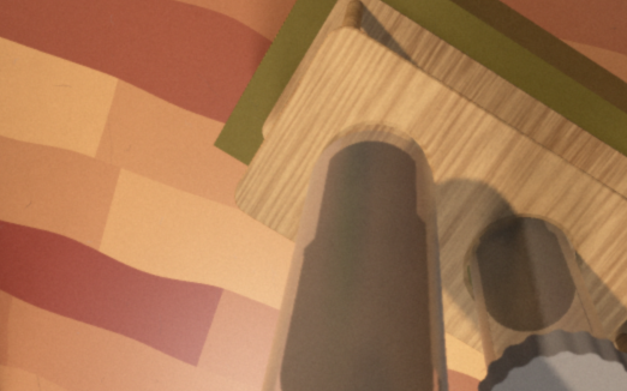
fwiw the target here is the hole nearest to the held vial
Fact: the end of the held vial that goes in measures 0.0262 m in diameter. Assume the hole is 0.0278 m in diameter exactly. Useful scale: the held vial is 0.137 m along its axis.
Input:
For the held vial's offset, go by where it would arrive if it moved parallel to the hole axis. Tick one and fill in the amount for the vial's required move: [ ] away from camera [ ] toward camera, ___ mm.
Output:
Away from camera, 12 mm

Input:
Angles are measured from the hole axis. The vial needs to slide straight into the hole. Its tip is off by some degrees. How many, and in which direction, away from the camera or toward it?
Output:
3 degrees, toward the camera.

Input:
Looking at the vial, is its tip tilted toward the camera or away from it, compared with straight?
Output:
toward

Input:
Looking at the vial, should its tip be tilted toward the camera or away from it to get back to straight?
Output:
away
